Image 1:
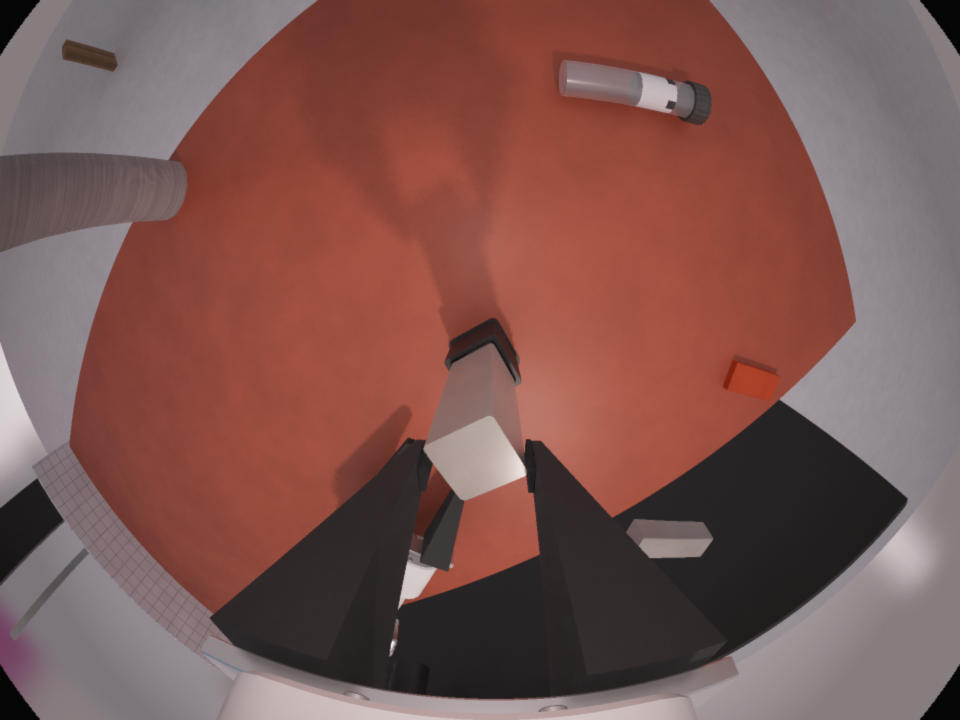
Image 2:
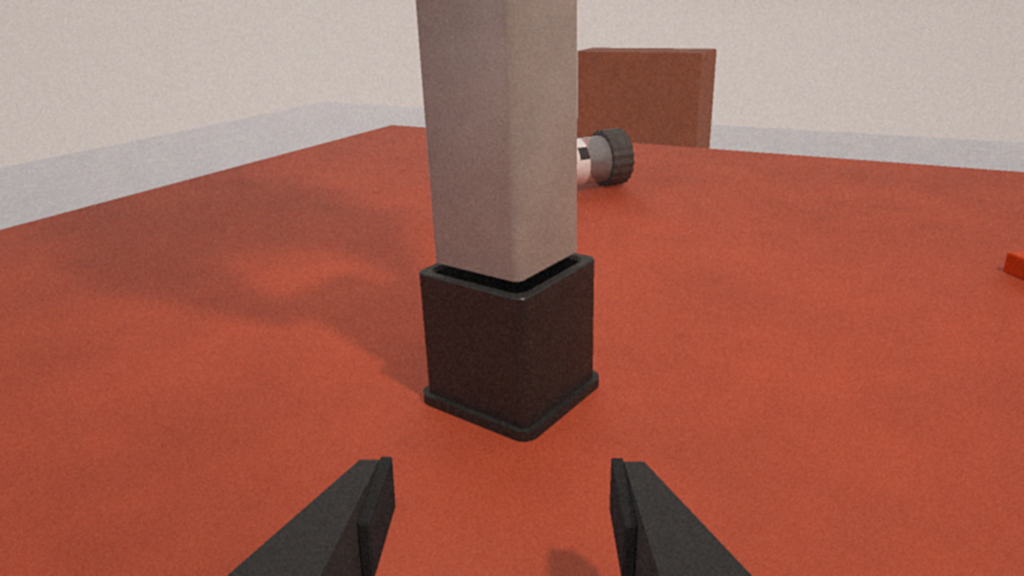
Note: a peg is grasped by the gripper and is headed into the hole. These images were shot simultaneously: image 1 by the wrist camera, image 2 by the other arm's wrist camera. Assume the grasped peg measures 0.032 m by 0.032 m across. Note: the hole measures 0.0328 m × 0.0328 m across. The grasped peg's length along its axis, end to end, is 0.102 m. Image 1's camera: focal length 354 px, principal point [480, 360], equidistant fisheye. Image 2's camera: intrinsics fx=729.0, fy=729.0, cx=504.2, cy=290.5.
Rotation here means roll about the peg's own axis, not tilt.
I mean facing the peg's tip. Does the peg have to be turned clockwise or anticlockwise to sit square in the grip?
anticlockwise
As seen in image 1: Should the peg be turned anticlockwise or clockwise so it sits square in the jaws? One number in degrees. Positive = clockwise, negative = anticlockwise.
29
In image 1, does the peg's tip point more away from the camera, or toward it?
away
